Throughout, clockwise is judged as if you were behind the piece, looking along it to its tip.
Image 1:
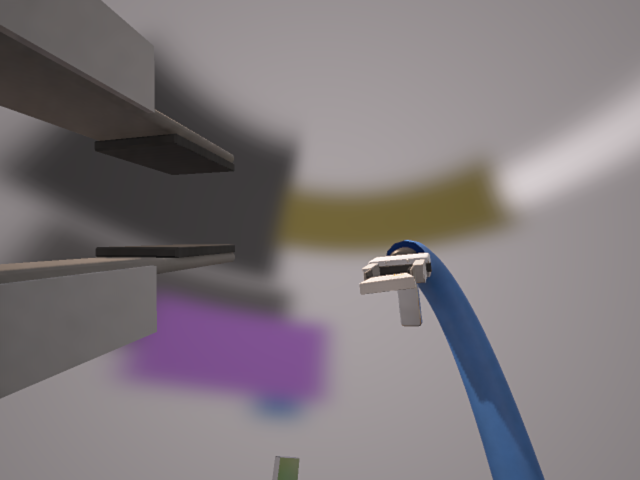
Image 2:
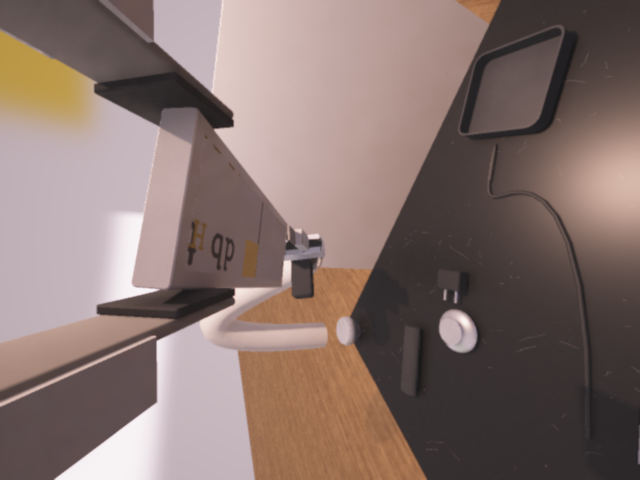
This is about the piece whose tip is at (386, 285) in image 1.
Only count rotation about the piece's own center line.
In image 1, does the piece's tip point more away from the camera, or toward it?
Toward

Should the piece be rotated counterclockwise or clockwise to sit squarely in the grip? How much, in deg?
Counterclockwise, 4.0°
